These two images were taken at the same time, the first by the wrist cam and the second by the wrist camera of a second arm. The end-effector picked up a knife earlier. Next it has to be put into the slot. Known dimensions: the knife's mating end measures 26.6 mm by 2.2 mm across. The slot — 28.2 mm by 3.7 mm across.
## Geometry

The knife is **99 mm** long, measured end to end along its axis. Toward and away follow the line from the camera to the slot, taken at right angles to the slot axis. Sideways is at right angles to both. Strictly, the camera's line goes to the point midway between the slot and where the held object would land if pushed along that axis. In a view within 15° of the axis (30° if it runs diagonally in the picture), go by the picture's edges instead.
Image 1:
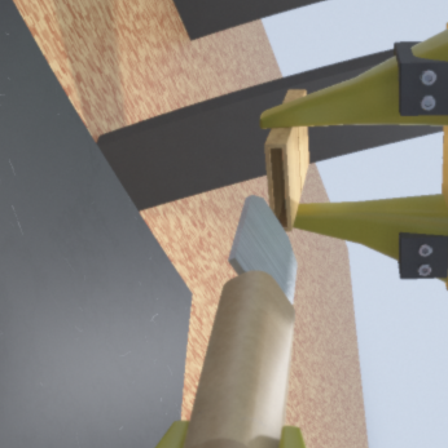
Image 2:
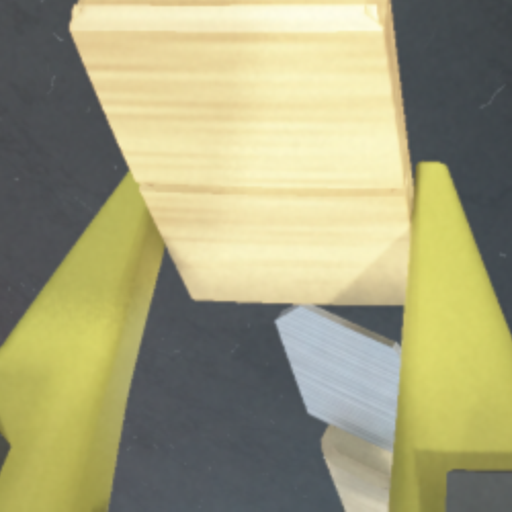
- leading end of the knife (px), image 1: (274, 218)
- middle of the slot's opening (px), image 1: (278, 189)
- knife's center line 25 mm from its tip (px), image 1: (266, 263)
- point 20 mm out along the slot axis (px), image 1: (268, 220)
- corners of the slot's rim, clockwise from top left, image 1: (269, 148), (281, 148), (287, 227), (275, 227)
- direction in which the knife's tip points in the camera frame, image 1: [-0.04, -0.57, 0.82]
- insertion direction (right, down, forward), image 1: [0.01, -0.58, 0.82]
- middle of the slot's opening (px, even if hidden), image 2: (306, 281)
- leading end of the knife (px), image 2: (347, 324)
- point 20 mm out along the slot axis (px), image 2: (328, 346)
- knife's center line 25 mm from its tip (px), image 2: (366, 399)
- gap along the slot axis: 11.8 mm
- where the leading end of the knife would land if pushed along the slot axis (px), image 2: (335, 284)
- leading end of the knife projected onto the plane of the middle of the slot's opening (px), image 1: (280, 200)
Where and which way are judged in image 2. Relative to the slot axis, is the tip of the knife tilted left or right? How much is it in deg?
right, 1°
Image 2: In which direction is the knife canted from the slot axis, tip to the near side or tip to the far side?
far side
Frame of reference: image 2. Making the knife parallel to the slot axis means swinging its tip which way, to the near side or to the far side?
near side
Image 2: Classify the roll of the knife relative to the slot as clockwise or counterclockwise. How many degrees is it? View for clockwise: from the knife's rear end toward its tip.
counterclockwise, 26°
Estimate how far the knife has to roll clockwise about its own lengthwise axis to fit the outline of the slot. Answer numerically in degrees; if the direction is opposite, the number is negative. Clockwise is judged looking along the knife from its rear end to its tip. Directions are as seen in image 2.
26
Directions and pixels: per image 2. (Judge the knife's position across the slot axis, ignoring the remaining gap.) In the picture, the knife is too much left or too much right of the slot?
Too much right
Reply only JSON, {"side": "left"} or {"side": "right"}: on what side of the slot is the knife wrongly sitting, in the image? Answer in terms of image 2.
{"side": "right"}
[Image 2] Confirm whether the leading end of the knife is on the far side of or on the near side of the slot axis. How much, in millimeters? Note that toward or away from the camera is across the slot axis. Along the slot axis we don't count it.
near side, 1.6 mm
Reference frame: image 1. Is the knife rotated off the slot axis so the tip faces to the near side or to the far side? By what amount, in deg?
far side, 1°
